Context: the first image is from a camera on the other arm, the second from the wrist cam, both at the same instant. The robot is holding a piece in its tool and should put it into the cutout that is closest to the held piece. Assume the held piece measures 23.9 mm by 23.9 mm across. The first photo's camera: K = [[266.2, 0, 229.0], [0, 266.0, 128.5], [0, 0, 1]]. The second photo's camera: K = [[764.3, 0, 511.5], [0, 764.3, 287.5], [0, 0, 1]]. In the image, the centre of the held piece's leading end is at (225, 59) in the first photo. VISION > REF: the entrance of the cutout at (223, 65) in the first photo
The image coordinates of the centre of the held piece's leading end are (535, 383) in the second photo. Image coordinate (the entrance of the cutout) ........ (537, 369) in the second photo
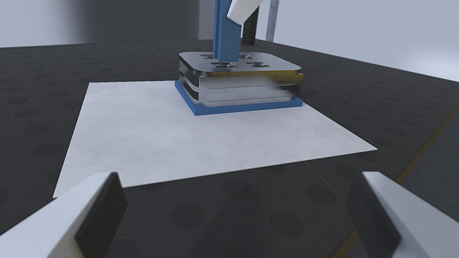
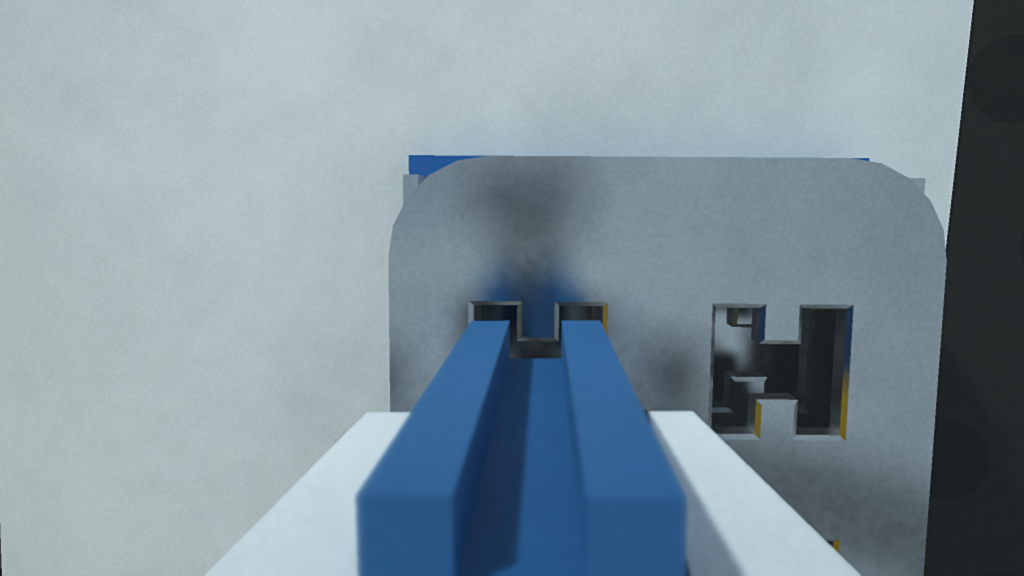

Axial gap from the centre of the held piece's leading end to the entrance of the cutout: 7.0 mm
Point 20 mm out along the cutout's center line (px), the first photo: (225, 48)
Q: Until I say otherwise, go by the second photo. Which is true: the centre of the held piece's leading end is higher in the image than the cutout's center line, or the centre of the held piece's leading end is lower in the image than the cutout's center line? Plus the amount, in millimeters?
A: Lower, 1.0 mm
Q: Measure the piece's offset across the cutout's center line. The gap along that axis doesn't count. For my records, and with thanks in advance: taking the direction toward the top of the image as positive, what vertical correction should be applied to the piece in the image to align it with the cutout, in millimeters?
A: +1.0 mm
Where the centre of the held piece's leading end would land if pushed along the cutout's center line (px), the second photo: (535, 375)
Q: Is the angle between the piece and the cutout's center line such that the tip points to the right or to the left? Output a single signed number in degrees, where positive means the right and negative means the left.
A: 1.4
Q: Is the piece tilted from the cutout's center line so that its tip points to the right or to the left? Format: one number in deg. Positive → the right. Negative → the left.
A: 1.4
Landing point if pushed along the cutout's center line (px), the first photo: (224, 65)
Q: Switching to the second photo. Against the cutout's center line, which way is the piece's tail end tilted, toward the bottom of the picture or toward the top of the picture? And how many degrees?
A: Up, 0.8°
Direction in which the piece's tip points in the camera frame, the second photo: [0.04, -0.10, 0.99]
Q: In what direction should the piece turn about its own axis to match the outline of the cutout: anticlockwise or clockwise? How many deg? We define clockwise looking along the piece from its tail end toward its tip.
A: Clockwise, 0.9°
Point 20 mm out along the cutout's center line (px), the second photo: (539, 395)
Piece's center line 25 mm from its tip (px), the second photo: (533, 420)
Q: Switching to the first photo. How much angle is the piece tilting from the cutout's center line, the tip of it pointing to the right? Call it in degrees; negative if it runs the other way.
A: 0.2
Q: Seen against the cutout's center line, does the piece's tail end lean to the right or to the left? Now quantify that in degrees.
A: Left, 0.2°
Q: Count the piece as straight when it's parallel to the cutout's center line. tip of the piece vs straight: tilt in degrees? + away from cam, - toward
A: +1.6°
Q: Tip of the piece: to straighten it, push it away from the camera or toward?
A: Toward
